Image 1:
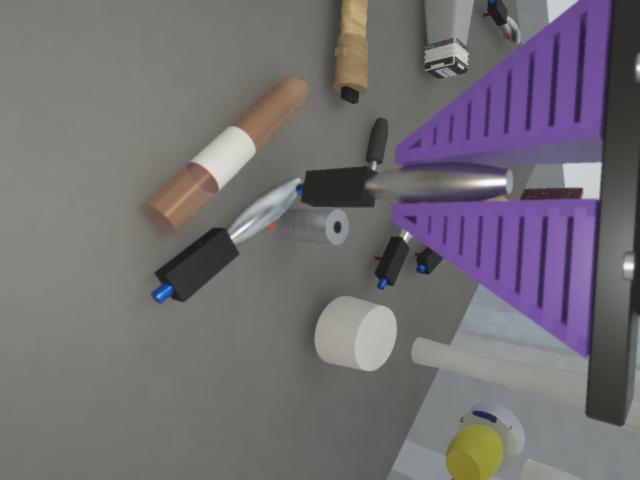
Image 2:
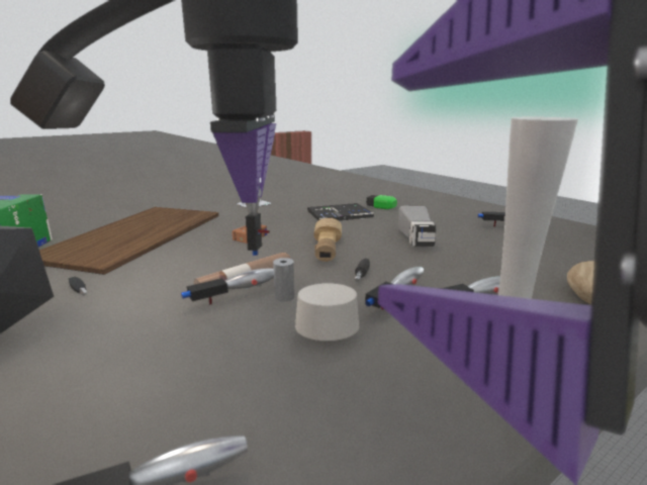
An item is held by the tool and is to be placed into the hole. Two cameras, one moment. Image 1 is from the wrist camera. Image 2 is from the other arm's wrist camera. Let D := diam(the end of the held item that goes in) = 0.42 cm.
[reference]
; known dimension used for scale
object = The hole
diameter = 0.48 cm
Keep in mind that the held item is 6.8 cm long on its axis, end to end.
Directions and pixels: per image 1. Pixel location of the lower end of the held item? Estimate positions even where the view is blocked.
[299, 189]

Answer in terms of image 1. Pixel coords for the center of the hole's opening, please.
[337, 227]

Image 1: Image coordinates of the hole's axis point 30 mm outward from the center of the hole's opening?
[407, 230]

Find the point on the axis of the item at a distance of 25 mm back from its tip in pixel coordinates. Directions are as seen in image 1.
[359, 187]

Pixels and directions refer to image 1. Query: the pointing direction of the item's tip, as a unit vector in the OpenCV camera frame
[-0.76, -0.05, 0.65]

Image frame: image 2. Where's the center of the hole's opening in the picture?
[283, 261]

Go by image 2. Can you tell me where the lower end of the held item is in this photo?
[255, 254]

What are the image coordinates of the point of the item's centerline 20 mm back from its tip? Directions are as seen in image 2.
[253, 227]

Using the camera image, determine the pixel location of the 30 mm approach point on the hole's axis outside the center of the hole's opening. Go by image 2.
[282, 218]

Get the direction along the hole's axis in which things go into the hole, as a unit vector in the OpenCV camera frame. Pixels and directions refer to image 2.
[0.00, 0.94, 0.33]

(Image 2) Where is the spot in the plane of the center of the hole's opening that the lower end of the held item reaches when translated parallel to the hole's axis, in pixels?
[255, 254]

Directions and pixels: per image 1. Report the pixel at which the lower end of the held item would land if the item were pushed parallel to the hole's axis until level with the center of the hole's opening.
[299, 189]

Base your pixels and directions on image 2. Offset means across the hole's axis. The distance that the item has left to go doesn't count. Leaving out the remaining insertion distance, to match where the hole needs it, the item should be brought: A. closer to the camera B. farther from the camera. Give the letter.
A

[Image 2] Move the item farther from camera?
No

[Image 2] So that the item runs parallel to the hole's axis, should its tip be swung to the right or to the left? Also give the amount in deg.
0°

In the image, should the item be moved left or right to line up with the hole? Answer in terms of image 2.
Right

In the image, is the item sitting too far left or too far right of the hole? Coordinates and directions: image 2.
Left

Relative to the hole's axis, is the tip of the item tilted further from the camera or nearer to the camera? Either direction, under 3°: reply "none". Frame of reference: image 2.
none
